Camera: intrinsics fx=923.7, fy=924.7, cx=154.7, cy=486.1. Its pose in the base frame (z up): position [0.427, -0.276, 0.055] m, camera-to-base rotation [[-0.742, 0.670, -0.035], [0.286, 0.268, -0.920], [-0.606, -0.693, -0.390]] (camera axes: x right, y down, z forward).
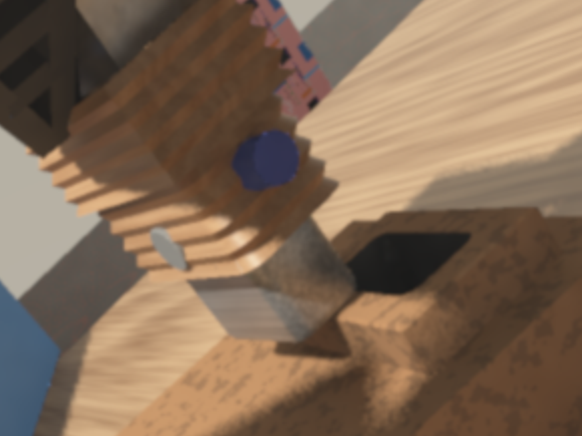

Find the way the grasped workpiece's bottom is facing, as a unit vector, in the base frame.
[-0.01, 0.01, -1.00]
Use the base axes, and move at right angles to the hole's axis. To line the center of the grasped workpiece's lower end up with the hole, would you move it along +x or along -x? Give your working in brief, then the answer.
Move right ≈ 13.7 mm, along [-0.94, 0.34, 0.00]
Move to the far side ≈ -4.0 mm, along [-0.34, -0.94, 0.00]
x: 13.7 × -0.94 + -4.0 × -0.34 = -11.5 mm
Final answer: -x
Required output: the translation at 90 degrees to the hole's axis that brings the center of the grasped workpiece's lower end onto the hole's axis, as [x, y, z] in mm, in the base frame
[-11.6, 8.4, 0.0]
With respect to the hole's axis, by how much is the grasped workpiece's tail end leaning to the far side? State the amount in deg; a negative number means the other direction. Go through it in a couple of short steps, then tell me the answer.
Bottom at x=291, y=313
30 mm back along its center line: x=149, y=120
If it were straight, that would be at x=151, y=118
The difference has a component of 0.2 px to the far side
At about 1.1 px/mm, that's 0.2 / 1.1 = 0.2 mm
Its tail end leans asin(0.2 / 30) = 0° that way
Final answer: 0
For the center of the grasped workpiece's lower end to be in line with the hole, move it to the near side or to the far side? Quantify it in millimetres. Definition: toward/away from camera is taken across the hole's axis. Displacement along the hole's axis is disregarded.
4.0 mm to the near side
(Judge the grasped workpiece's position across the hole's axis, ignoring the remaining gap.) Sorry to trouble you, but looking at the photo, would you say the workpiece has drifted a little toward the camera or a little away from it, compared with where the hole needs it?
away
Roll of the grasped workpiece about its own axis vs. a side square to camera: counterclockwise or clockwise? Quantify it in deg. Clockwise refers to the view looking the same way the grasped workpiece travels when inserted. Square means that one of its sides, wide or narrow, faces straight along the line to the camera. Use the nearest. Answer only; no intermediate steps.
24° counterclockwise
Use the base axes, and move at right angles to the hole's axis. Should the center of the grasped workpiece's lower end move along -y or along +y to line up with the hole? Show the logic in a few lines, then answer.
Move right ≈ 13.7 mm, along [-0.94, 0.34, 0.00]
Move to the far side ≈ -4.0 mm, along [-0.34, -0.94, 0.00]
y: 13.7 × 0.34 + -4.0 × -0.94 = 8.4 mm
Final answer: +y
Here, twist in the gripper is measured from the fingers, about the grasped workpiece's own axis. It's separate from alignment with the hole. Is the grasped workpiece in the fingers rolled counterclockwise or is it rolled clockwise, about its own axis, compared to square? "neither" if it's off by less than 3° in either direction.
neither
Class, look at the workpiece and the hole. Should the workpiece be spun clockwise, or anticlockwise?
clockwise
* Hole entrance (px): x=392, y=261
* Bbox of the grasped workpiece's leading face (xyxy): [229, 284, 362, 342]
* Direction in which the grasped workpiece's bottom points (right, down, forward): [0.62, 0.69, 0.38]
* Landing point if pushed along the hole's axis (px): x=294, y=317
